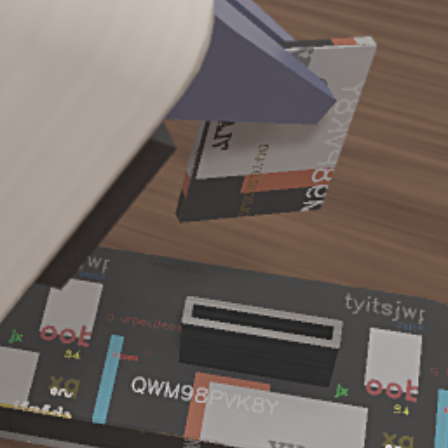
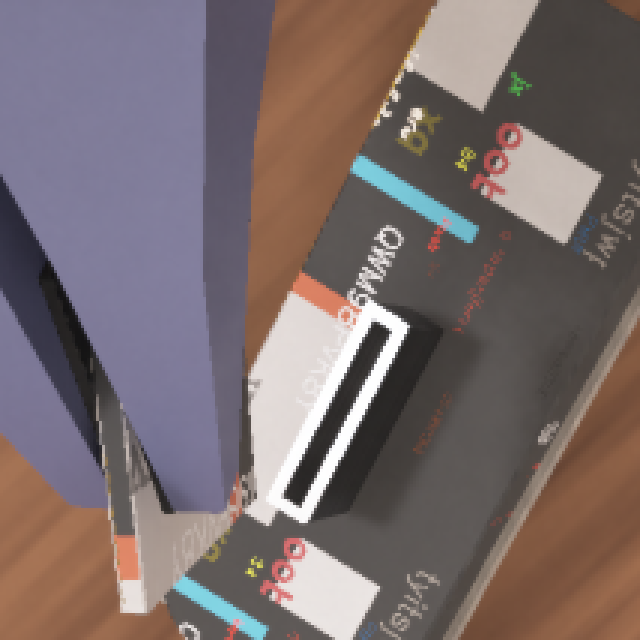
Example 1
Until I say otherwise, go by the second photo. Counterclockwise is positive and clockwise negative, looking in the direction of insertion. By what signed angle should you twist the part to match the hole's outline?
-27°
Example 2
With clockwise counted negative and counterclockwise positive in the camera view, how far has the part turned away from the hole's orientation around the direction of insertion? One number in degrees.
+27°
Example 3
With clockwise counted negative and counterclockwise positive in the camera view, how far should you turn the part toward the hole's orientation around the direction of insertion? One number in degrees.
-27°
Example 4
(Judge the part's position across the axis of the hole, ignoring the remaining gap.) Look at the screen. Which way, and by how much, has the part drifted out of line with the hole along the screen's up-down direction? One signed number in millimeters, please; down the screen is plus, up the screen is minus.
-4 mm
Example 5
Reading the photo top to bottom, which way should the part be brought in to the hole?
Toward the bottom
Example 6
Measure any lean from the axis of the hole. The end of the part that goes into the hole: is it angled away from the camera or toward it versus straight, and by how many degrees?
Away from the camera, 8°
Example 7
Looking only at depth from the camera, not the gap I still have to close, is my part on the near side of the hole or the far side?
It's on the near side.
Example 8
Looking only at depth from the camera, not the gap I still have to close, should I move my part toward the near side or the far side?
Toward the far side.
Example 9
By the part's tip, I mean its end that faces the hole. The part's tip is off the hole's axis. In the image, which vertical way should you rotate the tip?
Down
